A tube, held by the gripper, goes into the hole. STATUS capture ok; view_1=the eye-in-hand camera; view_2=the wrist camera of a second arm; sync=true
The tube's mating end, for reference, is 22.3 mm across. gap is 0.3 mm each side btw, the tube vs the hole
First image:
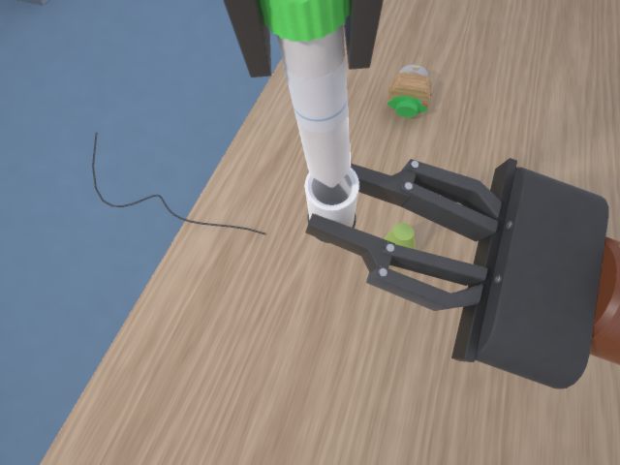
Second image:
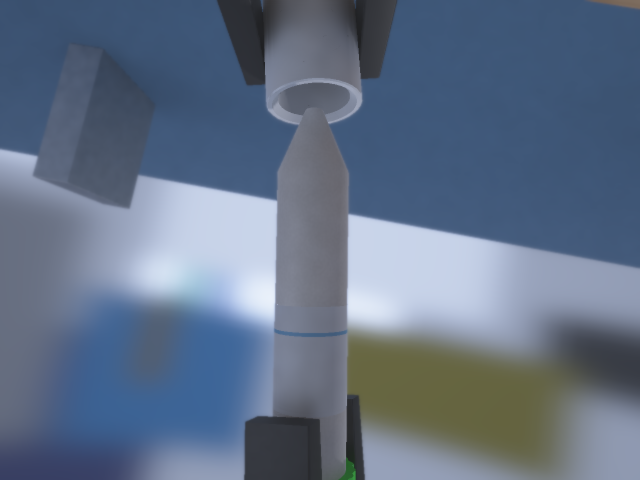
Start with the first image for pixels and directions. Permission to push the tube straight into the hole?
Not yet. Tilt the tube's tail end 4° right and 6° toward the camera, pivoting on its tip. Then slide it straight in.

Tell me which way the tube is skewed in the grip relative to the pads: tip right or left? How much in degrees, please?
4° right
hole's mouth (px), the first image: (331, 184)
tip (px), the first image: (331, 183)
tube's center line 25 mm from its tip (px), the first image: (328, 158)
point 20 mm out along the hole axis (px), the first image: (331, 168)
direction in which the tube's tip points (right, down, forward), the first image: [0.12, 0.39, 0.91]
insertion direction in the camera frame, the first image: [0.05, 0.30, 0.95]
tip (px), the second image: (314, 110)
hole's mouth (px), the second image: (314, 105)
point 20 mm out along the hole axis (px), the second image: (318, 165)
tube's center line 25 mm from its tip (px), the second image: (313, 188)
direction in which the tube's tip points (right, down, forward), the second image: [0.01, -1.00, 0.07]
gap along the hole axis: 2 mm
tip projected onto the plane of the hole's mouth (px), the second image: (313, 105)
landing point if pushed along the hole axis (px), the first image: (331, 184)
